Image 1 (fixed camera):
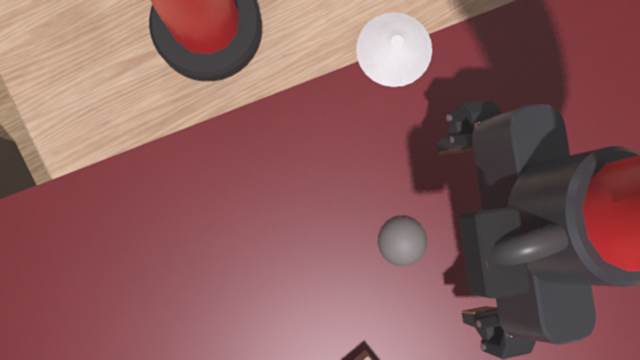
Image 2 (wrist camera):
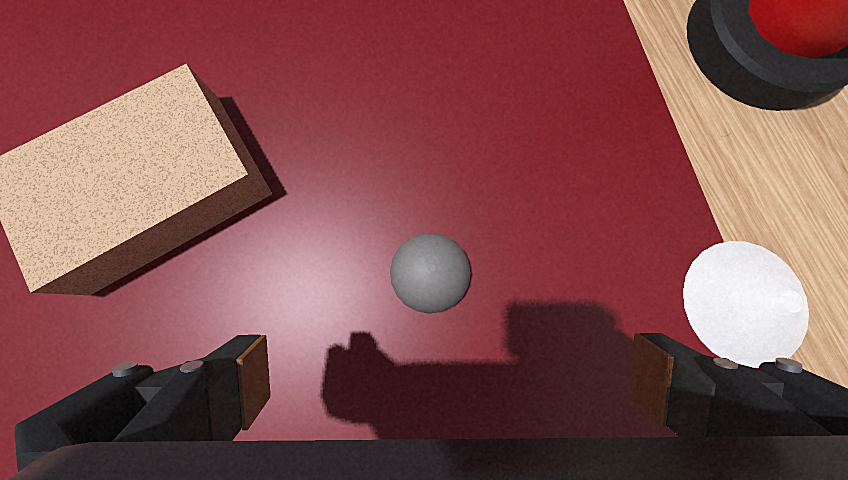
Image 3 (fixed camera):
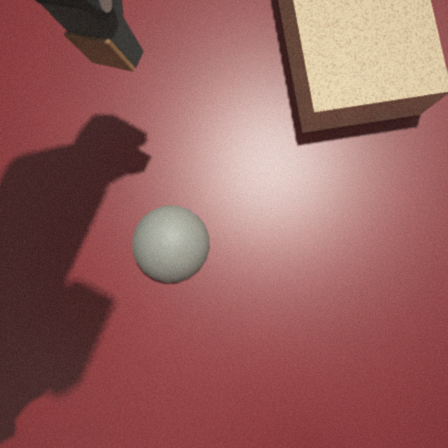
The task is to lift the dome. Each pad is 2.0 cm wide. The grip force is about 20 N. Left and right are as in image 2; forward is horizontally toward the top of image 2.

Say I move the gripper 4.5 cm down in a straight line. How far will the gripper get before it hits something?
All the way
